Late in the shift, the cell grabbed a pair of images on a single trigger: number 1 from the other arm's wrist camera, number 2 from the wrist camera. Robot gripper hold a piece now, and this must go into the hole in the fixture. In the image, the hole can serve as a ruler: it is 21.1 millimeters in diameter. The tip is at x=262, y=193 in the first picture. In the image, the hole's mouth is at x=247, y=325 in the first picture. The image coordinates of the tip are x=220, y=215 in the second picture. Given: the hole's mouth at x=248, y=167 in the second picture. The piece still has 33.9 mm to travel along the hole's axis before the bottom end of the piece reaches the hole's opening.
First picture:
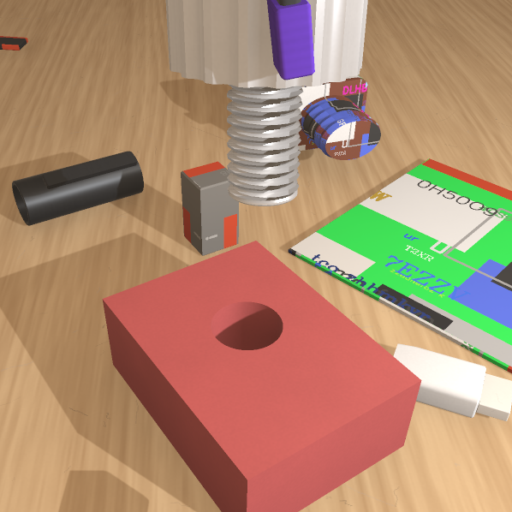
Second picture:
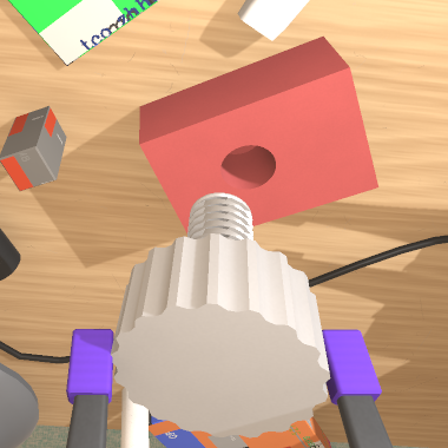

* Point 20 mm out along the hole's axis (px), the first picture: x=248, y=270
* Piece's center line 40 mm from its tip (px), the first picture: x=265, y=40
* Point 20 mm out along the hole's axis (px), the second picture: x=259, y=202
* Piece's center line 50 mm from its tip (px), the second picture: x=216, y=361
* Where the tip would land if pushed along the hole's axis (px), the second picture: x=208, y=153
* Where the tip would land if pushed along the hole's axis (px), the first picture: x=259, y=288
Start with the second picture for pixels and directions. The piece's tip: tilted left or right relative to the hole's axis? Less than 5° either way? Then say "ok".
Right
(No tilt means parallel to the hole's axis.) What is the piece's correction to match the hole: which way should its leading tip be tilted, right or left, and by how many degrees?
Left, 8 degrees
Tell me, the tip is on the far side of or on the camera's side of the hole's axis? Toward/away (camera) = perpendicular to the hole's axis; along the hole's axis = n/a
Camera's side
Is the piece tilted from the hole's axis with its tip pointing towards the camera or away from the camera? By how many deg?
Away, 4°
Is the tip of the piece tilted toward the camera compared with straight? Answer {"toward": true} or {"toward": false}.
{"toward": false}
